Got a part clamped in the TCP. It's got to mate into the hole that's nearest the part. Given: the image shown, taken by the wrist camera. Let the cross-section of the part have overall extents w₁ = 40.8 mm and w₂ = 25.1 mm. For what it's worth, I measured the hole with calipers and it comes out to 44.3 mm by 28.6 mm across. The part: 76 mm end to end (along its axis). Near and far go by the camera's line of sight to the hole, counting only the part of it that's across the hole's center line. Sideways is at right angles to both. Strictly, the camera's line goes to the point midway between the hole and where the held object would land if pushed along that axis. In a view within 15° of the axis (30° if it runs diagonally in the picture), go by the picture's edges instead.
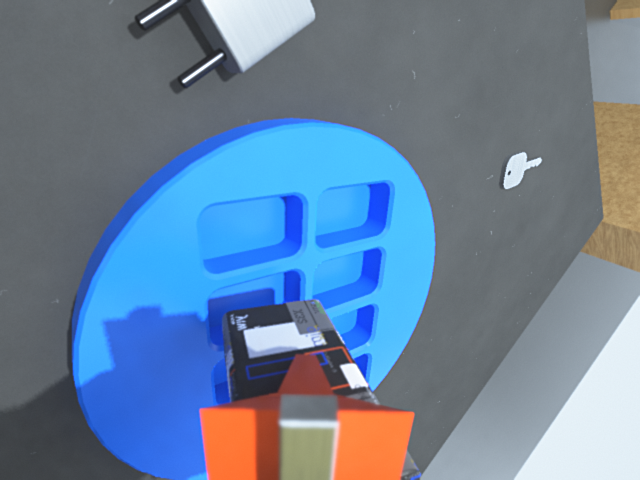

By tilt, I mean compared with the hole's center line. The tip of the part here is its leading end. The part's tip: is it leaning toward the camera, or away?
away
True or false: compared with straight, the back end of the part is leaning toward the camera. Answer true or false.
true
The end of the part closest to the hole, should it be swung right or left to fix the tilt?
It should be swung left.
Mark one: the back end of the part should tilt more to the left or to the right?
right
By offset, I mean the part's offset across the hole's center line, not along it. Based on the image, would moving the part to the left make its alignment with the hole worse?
Yes
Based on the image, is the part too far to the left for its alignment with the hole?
Yes
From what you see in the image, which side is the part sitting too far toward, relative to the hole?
The left
